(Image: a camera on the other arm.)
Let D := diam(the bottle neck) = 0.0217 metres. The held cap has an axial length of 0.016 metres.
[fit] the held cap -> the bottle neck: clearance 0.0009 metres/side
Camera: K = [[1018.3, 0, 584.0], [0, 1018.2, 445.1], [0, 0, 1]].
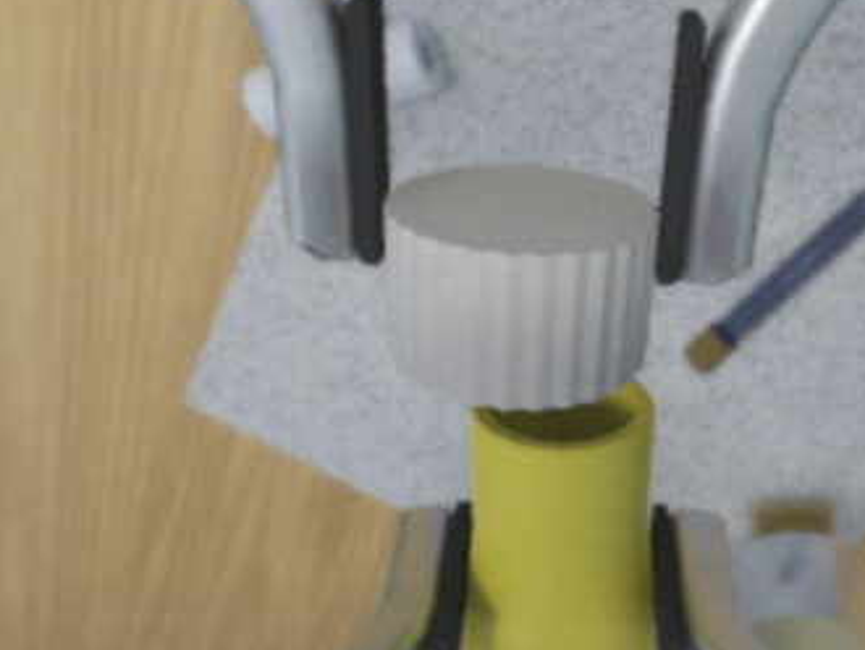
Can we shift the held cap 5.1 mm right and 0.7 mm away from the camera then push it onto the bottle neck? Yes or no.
No. Tilt the held cap's back end 2° left, pivoting on its leading end. Then make that move, and guide it straight on.
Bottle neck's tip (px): (563, 401)
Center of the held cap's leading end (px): (518, 347)
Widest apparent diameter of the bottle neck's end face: 179 px
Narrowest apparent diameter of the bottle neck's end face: 90 px
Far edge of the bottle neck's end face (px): (561, 359)
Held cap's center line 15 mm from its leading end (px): (523, 217)
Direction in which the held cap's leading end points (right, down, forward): [-0.06, 0.85, 0.53]
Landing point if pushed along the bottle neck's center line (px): (519, 404)
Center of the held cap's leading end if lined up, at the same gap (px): (563, 344)
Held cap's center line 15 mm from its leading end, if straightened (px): (517, 218)
